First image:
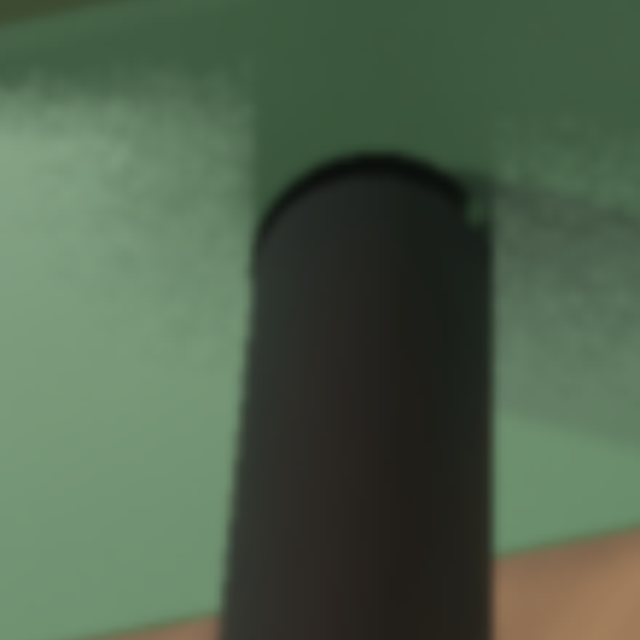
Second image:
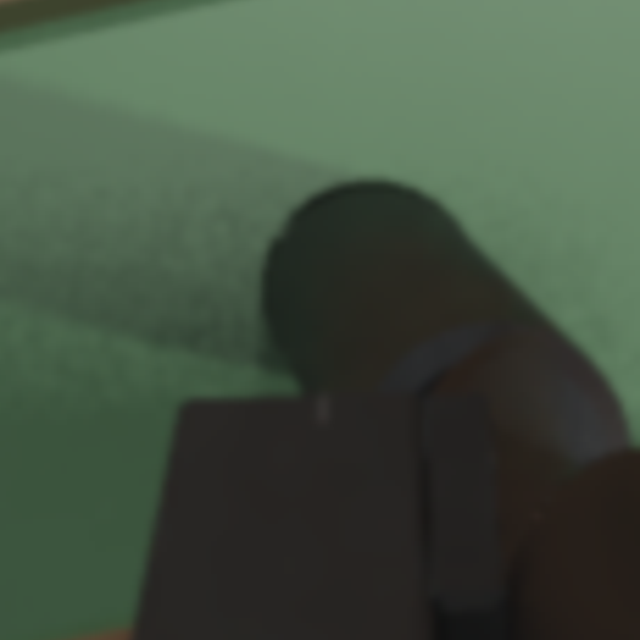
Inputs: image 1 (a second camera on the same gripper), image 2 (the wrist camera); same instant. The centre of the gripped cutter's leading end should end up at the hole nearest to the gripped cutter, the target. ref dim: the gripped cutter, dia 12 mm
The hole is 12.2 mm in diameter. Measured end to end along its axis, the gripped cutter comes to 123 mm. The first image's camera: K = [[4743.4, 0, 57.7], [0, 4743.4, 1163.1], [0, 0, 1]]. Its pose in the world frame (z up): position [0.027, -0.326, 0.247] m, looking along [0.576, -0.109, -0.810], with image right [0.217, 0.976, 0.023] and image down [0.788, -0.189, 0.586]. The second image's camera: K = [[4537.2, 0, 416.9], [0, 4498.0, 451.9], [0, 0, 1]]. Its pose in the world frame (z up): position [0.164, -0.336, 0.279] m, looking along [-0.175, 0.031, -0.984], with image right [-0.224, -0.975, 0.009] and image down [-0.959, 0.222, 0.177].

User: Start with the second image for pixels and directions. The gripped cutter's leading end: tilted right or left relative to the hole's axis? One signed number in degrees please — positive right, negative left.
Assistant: -6
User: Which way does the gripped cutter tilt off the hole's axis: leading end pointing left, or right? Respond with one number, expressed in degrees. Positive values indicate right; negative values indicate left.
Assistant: -6
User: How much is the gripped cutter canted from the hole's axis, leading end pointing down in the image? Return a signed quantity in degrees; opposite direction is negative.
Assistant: 0
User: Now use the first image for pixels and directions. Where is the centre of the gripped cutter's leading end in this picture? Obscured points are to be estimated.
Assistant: [373, 279]
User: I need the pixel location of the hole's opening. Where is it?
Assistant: [371, 265]
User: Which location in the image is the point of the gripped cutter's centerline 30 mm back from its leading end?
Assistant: [358, 579]
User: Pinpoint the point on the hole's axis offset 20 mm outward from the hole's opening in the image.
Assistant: [404, 453]
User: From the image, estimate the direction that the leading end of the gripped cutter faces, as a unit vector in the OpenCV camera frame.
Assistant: [0.08, -0.59, 0.80]
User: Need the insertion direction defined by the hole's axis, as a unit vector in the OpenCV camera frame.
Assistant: [-0.02, -0.59, 0.81]
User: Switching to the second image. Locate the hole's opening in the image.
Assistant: [371, 288]
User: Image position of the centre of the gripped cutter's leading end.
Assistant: [371, 292]
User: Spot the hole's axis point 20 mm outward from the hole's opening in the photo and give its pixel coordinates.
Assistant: [370, 343]
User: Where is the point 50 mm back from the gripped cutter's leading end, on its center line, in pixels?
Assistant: [482, 442]
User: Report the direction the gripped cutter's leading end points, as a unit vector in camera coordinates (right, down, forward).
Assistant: [-0.11, -0.17, 0.98]
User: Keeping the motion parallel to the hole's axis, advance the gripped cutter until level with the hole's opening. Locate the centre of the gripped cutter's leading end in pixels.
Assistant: [371, 288]
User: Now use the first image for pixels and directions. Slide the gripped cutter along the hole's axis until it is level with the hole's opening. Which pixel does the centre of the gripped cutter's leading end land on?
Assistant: [371, 265]
